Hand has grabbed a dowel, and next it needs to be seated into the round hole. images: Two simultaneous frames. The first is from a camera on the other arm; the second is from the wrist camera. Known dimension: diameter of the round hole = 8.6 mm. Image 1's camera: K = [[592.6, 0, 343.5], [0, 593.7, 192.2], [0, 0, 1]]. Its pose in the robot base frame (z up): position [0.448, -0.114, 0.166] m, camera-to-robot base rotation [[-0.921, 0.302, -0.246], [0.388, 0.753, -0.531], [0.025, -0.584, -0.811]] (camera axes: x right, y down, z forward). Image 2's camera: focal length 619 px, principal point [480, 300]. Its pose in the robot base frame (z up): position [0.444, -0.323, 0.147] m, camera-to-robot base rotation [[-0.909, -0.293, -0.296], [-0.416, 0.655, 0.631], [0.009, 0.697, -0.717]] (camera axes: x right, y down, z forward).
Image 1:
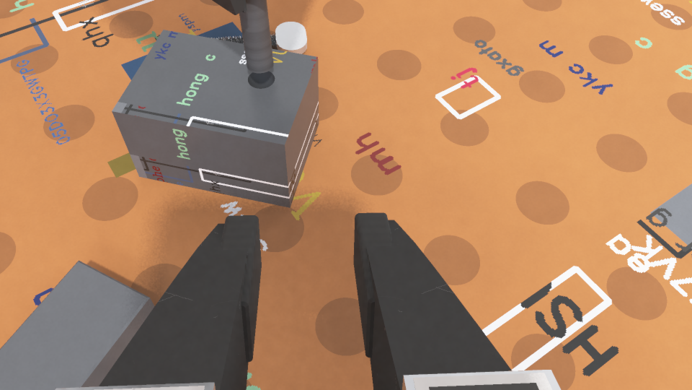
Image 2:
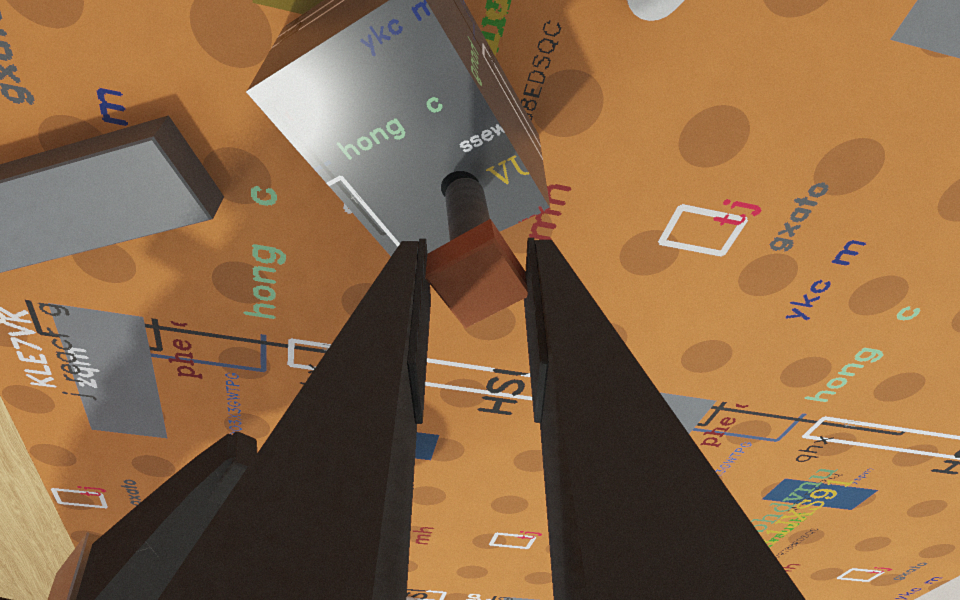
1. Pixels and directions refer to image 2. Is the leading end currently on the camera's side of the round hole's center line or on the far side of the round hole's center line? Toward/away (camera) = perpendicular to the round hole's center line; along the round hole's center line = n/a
camera's side
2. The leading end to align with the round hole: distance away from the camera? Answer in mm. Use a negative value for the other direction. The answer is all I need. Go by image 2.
1.0
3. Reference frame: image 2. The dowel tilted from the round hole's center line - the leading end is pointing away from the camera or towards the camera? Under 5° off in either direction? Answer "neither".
away
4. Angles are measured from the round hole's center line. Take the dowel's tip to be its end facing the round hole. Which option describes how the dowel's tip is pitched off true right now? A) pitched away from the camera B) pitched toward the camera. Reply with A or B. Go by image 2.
A
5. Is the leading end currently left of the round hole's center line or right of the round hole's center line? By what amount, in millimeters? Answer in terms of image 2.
1.0 mm right
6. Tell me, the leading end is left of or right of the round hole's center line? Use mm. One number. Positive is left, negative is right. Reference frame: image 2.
-1.0
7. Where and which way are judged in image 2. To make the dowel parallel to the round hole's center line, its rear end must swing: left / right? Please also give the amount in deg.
4.6° left
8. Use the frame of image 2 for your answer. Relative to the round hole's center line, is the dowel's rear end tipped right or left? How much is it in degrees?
4.6° right
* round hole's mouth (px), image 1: [261, 79]
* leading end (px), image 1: [260, 65]
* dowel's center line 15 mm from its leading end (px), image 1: [254, 22]
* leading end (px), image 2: [464, 195]
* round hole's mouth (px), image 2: [460, 187]
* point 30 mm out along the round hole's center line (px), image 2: [458, 280]
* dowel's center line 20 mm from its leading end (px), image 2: [472, 245]
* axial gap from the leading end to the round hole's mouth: 4.5 mm
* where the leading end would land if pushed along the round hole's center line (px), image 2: [465, 184]
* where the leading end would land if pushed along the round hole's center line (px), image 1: [261, 76]
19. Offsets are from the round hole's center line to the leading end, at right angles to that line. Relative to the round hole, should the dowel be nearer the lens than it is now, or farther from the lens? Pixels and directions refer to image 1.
Nearer
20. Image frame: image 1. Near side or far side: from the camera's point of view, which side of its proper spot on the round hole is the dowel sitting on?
Far side
